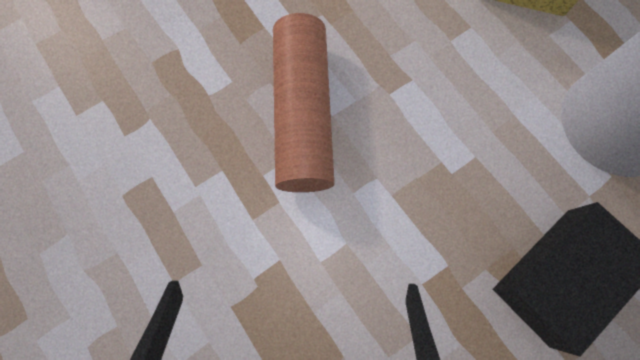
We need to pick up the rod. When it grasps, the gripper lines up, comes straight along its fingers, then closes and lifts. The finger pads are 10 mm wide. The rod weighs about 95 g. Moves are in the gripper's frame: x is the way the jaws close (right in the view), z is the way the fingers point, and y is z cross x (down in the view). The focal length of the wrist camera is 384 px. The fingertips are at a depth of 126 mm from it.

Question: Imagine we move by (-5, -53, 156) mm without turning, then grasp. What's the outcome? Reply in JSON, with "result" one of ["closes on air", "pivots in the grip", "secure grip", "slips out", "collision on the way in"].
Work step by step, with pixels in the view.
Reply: Open fingertips: (236, 11) and (364, 12)
Their height above the table: 51 mm
Way in: clear.
Between the pads: nothing. They close 15 mm to the side of it.
Answer: {"result": "closes on air"}

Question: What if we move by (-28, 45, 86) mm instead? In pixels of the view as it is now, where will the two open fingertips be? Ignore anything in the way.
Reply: (196, 218) and (323, 220)

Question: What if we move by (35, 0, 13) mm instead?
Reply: (291, 260) and (501, 262)

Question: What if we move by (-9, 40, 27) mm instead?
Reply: (198, 298) and (364, 300)

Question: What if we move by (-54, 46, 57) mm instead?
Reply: (130, 256) and (272, 258)

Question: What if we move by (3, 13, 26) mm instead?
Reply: (215, 259) and (399, 261)
